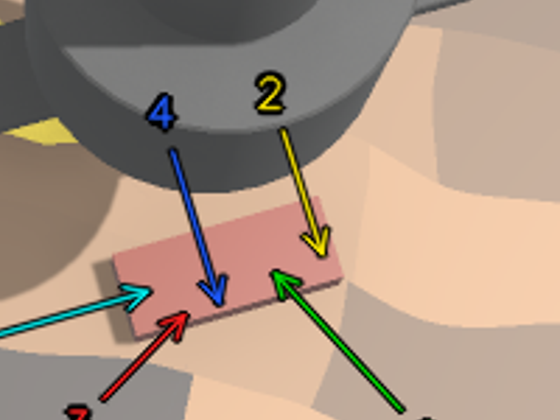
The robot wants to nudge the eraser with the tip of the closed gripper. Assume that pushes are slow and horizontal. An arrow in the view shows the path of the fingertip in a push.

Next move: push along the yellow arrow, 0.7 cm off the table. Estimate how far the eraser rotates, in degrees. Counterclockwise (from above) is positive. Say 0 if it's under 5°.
-27
